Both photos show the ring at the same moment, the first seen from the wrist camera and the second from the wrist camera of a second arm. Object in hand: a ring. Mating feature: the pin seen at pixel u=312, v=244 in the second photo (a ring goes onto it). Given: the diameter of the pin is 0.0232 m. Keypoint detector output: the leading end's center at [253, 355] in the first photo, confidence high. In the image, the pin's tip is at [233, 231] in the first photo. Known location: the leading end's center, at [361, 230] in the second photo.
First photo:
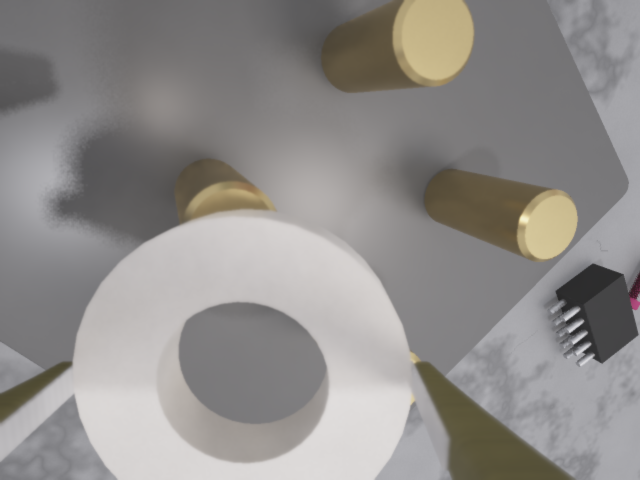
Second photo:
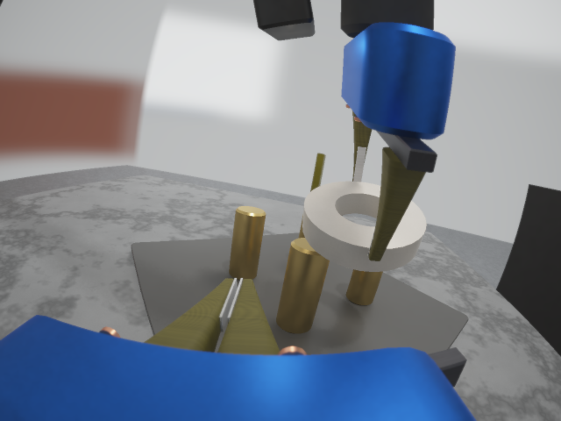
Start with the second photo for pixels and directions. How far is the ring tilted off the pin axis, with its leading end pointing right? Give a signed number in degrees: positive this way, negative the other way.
3.1
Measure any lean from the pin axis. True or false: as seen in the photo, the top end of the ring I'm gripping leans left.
True
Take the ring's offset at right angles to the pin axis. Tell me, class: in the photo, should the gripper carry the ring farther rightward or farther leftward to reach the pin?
It should carry it farther leftward.
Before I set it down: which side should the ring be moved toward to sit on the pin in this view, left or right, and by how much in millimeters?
Left, 25.2 millimeters
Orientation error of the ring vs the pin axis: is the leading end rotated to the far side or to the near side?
Far side
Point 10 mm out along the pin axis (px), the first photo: [240, 243]
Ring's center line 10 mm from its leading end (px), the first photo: [246, 375]
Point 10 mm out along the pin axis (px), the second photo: [315, 227]
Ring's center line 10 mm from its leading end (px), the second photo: [365, 214]
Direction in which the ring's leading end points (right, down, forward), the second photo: [-0.01, 0.85, 0.52]
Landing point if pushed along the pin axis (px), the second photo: [356, 251]
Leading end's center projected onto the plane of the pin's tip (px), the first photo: [243, 330]
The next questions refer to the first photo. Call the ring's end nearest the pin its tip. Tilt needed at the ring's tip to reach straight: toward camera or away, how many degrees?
Toward, 13.1°
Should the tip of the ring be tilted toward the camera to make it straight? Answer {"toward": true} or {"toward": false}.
{"toward": true}
